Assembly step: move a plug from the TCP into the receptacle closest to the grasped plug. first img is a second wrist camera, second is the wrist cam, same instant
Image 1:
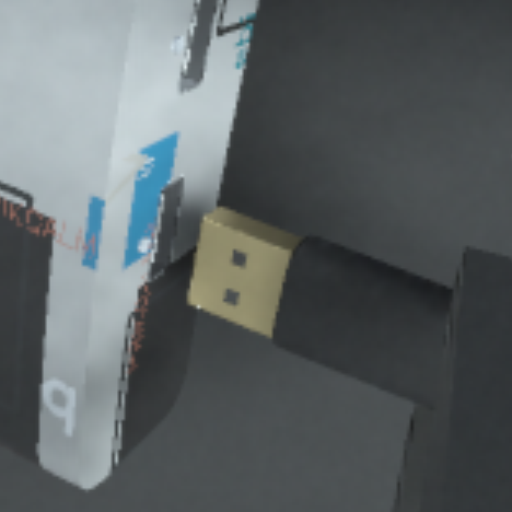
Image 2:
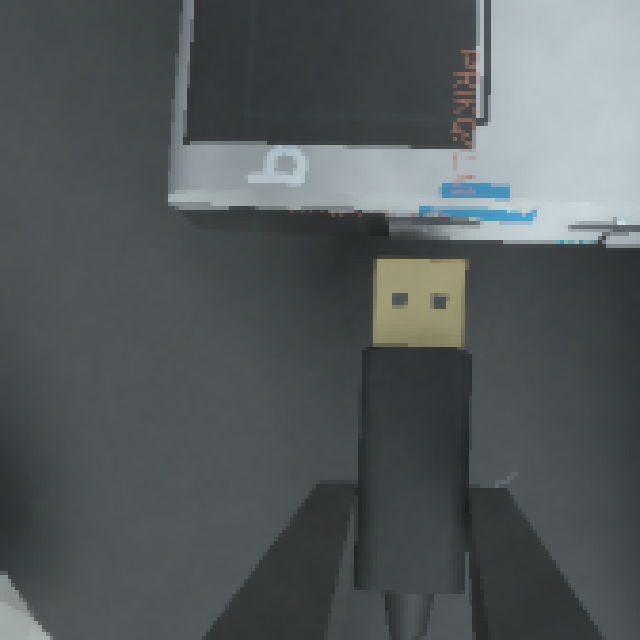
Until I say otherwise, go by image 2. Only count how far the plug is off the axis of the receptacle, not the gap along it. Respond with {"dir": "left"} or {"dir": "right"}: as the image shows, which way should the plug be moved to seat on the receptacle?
{"dir": "right"}

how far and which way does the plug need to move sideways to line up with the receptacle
1.5 mm right

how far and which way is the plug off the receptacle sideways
1.5 mm left
